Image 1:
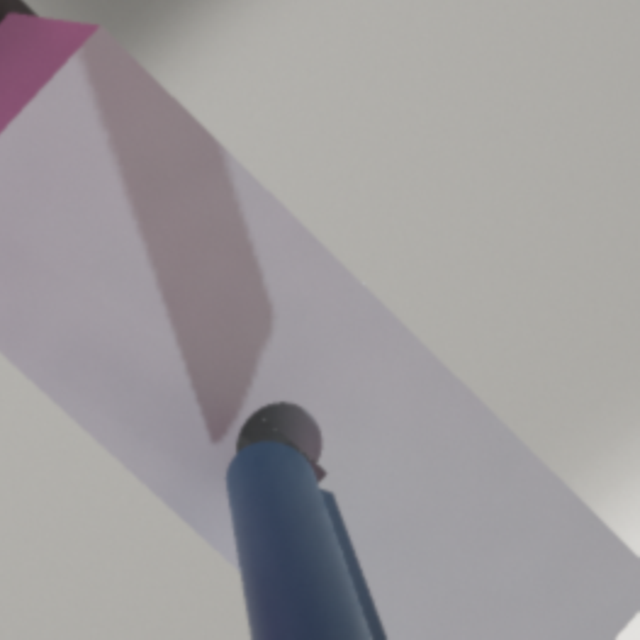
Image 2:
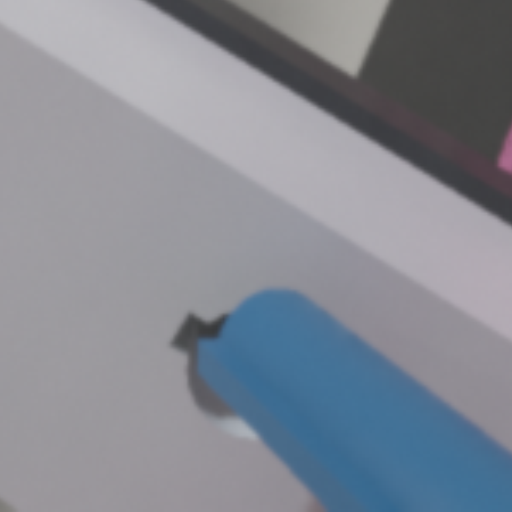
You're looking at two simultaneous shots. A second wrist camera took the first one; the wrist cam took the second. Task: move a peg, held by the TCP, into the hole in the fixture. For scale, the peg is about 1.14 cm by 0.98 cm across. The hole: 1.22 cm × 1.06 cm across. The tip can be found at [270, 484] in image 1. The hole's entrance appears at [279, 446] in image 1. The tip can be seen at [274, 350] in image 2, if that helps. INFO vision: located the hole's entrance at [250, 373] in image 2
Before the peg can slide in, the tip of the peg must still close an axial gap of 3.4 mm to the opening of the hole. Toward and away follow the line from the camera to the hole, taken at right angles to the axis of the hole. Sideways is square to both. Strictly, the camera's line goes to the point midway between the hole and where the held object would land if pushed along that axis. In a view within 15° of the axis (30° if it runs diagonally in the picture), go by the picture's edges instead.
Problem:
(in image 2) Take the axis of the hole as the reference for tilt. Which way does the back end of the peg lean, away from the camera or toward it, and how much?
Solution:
Toward the camera, 4 degrees.
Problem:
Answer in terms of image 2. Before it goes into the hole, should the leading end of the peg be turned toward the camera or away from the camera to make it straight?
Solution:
toward
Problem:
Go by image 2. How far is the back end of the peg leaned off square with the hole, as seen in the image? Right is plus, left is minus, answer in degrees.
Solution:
20°
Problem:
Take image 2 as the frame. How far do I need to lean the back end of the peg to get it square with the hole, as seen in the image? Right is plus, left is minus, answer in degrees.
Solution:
-20°
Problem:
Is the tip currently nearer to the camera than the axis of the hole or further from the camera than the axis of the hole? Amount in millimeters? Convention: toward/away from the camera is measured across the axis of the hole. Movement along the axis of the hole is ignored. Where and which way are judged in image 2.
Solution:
nearer, 3.3 mm
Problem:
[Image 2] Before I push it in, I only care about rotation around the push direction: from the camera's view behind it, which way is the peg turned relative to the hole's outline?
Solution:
Counterclockwise
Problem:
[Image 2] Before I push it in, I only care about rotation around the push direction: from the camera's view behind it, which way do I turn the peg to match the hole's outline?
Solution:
Clockwise
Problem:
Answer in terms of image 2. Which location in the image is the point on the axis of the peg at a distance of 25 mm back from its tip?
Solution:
[411, 471]
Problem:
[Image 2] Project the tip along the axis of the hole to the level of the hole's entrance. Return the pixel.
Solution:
[274, 333]
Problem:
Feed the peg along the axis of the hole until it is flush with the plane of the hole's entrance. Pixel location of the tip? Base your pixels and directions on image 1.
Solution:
[257, 471]
